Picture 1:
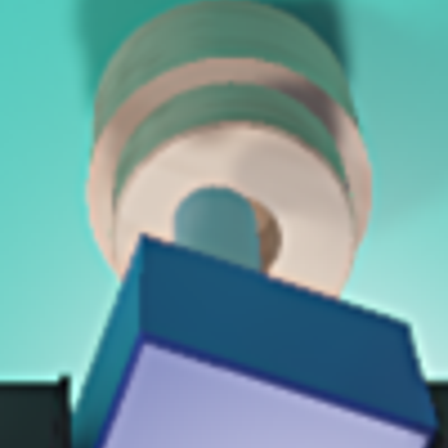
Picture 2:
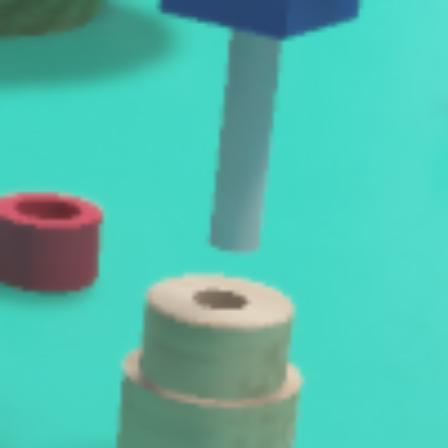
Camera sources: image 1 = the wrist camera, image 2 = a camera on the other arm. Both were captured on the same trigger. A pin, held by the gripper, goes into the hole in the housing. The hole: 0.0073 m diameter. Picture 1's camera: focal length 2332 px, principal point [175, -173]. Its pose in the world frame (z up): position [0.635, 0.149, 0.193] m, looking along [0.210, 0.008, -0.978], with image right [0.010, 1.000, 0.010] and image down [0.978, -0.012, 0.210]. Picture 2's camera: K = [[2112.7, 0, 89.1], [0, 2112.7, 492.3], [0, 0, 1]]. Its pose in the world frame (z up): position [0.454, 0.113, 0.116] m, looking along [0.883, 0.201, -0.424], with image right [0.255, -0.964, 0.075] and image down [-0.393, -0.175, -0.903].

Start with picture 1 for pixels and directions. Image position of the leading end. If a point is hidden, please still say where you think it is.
[214, 225]

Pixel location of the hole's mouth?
[234, 240]

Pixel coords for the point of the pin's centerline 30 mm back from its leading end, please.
[227, 416]

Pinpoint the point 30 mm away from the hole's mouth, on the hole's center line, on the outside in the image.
[250, 422]

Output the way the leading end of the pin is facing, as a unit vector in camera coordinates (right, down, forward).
[-0.01, -0.21, 0.98]

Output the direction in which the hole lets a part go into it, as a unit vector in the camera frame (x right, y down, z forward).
[-0.01, -0.21, 0.98]

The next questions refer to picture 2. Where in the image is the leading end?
[233, 244]

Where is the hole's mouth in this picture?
[220, 299]

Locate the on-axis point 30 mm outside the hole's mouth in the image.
[245, 63]

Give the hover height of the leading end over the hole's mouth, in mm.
9 mm

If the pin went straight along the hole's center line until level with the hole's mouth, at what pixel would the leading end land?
[226, 314]

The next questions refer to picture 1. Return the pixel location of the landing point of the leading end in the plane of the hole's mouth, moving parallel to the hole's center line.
[210, 179]

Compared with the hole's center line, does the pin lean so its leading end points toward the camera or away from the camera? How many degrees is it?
0°

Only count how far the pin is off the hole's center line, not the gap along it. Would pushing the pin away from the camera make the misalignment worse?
No

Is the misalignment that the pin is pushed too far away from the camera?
No

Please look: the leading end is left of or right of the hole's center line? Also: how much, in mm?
Left, 1 mm
